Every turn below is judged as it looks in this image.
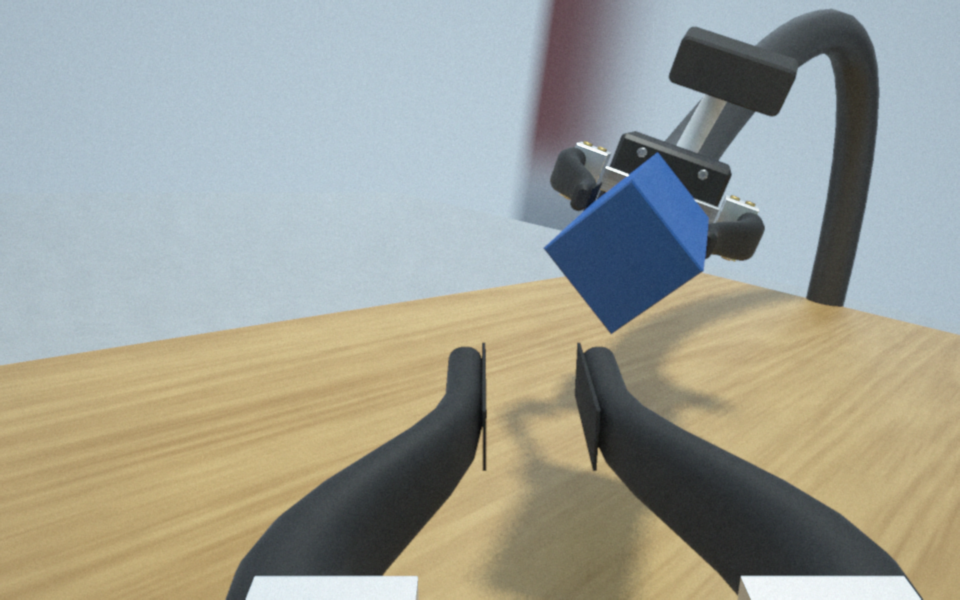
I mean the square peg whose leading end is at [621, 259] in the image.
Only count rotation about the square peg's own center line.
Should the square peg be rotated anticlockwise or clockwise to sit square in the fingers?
anticlockwise
